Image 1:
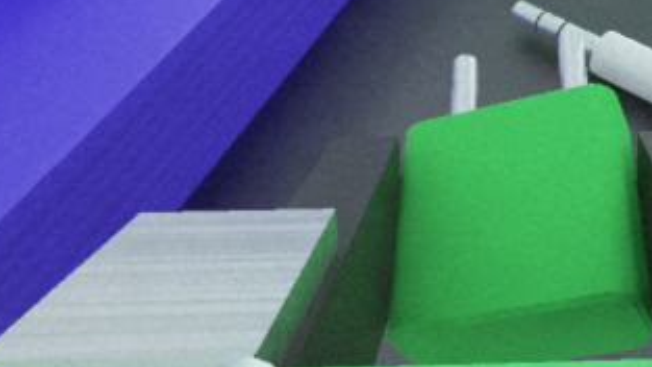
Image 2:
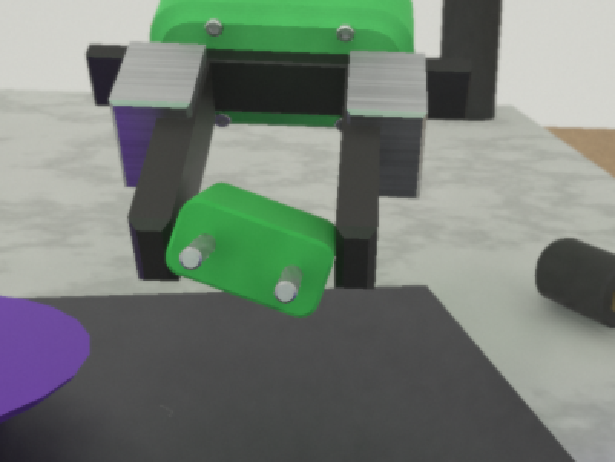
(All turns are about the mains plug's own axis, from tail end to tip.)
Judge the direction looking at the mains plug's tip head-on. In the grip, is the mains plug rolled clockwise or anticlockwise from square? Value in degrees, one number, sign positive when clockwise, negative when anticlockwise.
18
